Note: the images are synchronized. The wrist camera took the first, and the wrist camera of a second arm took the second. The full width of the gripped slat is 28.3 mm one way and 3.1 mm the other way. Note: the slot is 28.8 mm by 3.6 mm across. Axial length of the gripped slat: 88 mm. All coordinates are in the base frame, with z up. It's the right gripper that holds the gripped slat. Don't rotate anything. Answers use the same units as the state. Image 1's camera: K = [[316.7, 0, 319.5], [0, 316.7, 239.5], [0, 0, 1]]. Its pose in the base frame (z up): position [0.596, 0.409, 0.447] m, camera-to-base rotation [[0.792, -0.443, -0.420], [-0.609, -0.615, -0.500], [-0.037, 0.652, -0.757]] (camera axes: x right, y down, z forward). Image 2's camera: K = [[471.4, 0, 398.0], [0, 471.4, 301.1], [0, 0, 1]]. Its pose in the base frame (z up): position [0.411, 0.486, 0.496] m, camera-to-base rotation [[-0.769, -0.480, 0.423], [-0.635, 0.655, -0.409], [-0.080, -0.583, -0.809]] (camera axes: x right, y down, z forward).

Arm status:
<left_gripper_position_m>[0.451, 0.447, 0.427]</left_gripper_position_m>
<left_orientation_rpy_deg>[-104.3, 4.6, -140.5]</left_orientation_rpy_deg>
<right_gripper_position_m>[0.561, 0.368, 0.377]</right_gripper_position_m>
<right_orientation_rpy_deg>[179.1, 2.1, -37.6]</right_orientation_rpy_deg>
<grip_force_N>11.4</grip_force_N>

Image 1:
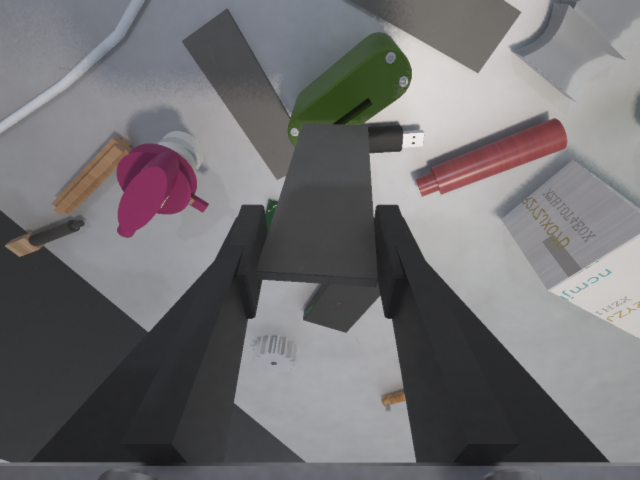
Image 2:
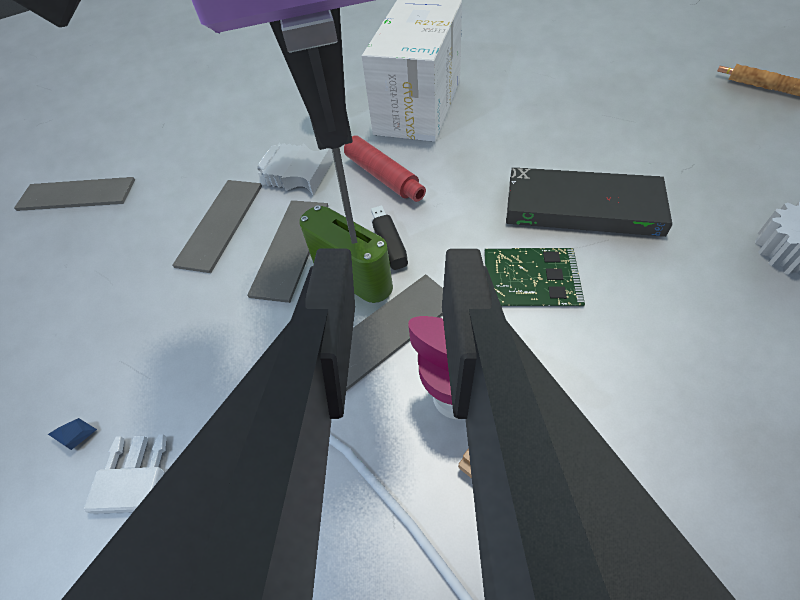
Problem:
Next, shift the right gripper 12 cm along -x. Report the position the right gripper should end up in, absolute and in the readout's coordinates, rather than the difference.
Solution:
[0.441, 0.368, 0.377]
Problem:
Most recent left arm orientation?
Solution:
[-104.3, 4.6, -140.5]
